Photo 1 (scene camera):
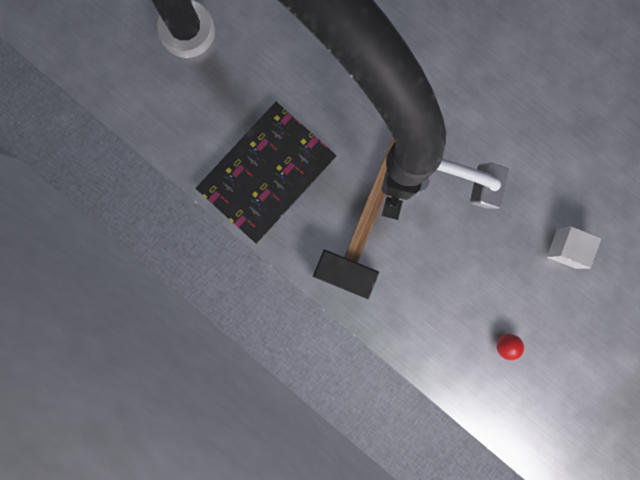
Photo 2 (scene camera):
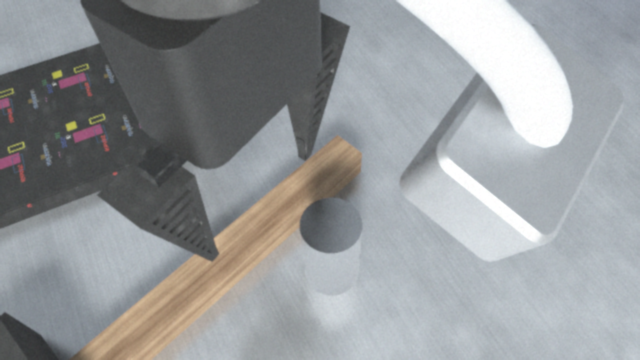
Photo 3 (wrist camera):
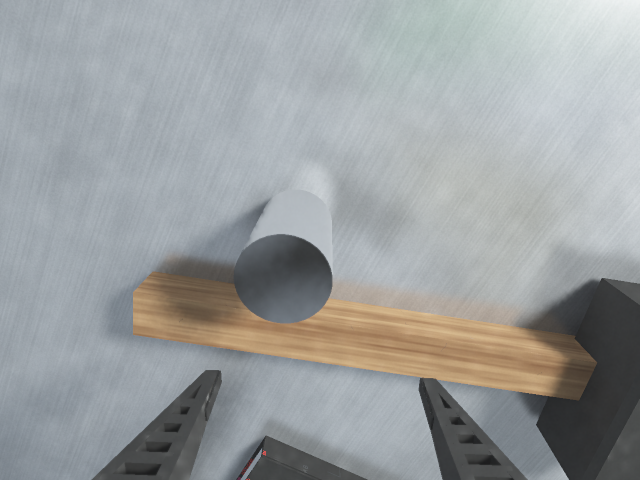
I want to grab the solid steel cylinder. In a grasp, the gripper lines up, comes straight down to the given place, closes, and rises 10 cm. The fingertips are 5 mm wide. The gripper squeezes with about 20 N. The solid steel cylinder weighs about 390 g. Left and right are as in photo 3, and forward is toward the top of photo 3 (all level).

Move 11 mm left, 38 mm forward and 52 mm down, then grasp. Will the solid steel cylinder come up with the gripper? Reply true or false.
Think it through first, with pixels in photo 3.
Open fingertips: [218, 225] and [376, 230]
Their height above the table: 11 mm
Way in: clear.
The fingers overlap it by 47 mm from their tips.
Width at the pads: 32 mm
Once gripped, the pads press on it head-on.
Weight: about 390 g
Center of mass: [290, 247], 2 mm horizontally from the middle of where it's gripped
The pads can hold that.
Answer: true

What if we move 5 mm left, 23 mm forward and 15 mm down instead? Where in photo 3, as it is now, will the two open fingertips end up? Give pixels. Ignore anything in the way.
[211, 296] and [401, 302]

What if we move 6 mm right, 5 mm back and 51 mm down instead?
[261, 312] and [408, 317]

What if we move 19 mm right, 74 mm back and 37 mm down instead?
[291, 448] and [431, 454]

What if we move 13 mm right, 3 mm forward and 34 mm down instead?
[270, 317] and [433, 323]

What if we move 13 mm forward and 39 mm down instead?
[241, 290] and [403, 296]

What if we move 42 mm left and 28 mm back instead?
[116, 434] and [300, 441]

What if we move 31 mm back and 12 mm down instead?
[235, 420] and [406, 427]

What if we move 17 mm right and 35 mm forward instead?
[265, 286] and [482, 293]
